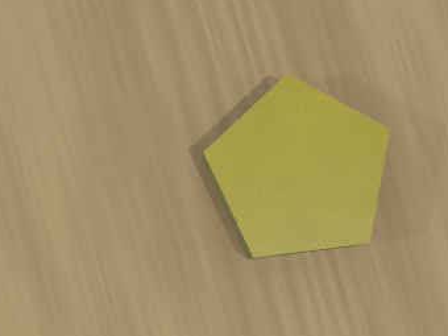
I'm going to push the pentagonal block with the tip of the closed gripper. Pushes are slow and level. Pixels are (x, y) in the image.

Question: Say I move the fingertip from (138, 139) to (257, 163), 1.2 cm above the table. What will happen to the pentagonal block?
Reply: It slides along with almost no turn.
